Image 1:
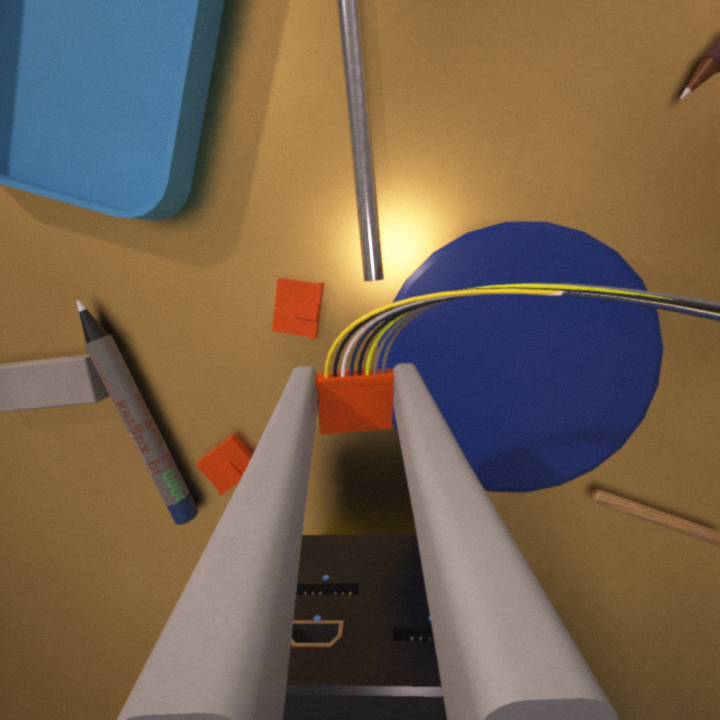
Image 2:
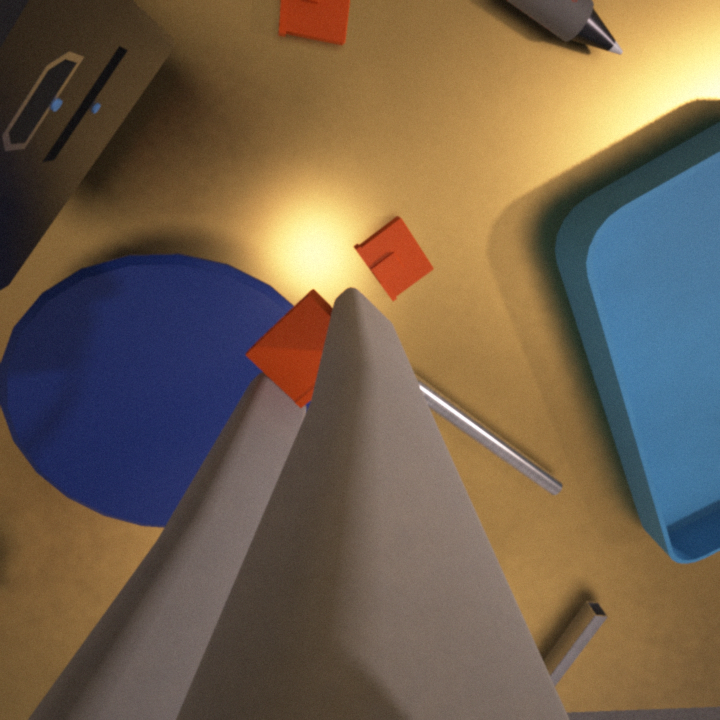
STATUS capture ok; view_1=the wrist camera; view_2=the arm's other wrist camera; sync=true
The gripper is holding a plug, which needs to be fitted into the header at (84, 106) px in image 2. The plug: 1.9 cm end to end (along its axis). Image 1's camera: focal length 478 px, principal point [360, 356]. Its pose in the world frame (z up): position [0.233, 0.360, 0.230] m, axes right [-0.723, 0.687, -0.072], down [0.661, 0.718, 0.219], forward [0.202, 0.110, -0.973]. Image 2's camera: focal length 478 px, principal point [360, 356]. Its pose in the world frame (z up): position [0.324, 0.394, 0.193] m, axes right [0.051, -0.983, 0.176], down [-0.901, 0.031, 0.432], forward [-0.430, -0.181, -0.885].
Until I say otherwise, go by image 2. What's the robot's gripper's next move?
Tilt the plug's rear end 7.6 degrees toward the top of the picture and 12.2 degrees further from the camera, pivoting on its leading end. Turn it 11.7 degrees clockwise, as seen from its rear end. Shift the plug 10.4 mm toward the top of the picture and 12.5 mm nearer to the camera. Then push it straight in.

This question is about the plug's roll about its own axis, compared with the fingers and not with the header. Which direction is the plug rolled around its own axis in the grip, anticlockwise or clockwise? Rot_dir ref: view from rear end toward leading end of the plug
Anticlockwise
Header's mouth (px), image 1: [323, 589]
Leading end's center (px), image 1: [355, 427]
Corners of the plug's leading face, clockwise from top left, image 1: [319, 426], [388, 420], [391, 429], [320, 435]
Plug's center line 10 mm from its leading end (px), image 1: [355, 401]
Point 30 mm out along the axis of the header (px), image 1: [316, 506]
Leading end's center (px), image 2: [278, 321]
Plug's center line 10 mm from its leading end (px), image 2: [307, 350]
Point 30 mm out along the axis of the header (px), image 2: [231, 224]
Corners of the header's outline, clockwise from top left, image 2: [119, 45], [128, 50], [54, 160], [41, 162]
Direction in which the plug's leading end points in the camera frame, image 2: [-0.69, -0.70, -0.21]
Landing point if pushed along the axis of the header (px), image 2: [64, 163]
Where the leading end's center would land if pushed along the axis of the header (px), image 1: [364, 569]
